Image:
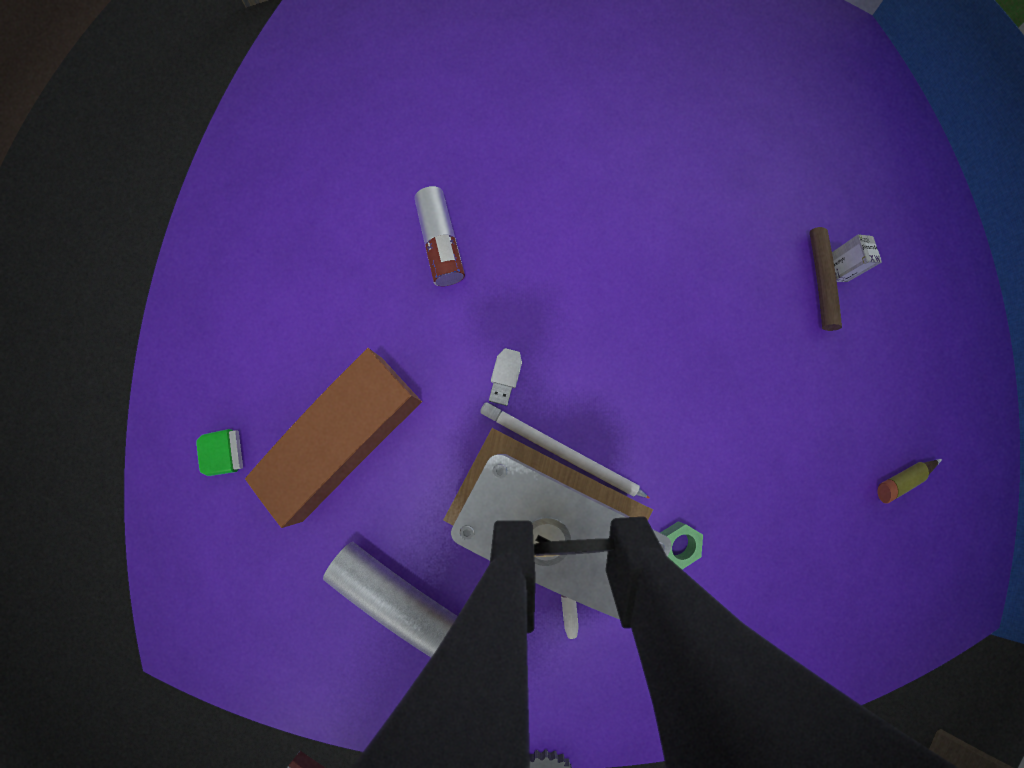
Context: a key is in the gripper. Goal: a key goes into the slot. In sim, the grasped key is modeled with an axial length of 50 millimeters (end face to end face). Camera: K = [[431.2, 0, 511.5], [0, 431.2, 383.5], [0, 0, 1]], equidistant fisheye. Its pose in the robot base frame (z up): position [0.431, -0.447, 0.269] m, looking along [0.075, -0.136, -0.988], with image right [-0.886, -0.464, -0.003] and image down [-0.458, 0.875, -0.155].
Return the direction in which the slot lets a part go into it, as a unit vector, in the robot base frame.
[0.00, 0.00, -1.00]
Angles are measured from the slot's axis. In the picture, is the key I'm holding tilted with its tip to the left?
Yes
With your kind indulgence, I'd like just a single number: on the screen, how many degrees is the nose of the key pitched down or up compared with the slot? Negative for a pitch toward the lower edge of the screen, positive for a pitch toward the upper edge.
-16°
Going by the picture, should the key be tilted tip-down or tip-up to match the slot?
tip-up
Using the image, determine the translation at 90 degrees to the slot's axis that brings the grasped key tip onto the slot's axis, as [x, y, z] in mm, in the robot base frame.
[0.0, -4.3, 0.0]
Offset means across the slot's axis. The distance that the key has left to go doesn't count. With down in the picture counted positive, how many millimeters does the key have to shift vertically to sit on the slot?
-3.8 mm
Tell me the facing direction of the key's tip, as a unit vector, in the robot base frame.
[0.00, 0.31, -0.95]
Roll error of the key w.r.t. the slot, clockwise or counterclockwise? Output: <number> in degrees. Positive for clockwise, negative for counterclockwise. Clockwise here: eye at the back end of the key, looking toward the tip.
-28
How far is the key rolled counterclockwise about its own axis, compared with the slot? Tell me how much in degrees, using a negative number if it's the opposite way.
28
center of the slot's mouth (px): (546, 542)
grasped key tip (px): (540, 554)
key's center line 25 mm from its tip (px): (558, 550)
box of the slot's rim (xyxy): [534, 534, 557, 550]
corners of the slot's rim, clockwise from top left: (538, 534), (557, 544), (554, 550), (534, 540)
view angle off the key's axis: 12 degrees
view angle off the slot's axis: 13 degrees
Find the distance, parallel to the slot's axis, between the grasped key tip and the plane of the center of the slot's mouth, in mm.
Hard to tell when looking along the axis: about 0 to 12 mm. A look from the side would help.
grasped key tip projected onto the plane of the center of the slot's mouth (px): (540, 552)
